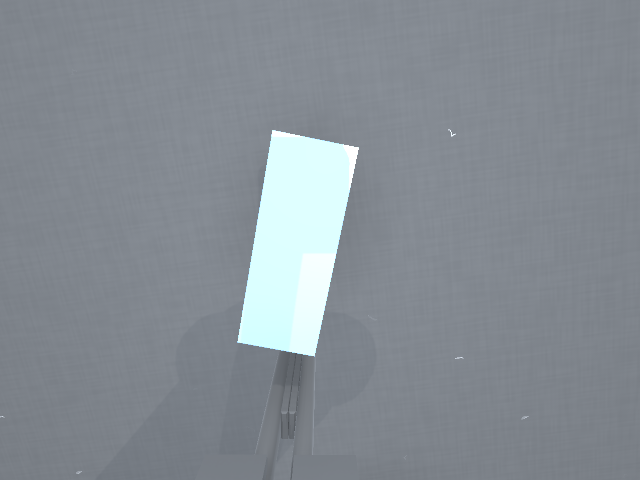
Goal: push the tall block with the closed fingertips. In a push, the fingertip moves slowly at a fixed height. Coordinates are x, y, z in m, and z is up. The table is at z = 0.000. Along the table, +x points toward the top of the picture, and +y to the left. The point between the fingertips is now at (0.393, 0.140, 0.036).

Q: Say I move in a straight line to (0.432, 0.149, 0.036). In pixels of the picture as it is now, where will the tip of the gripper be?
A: (272, 269)

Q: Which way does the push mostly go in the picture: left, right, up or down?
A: up

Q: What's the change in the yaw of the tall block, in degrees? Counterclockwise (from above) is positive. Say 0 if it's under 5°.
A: -10

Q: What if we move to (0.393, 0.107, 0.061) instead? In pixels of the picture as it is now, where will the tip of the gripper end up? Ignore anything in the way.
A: (386, 397)
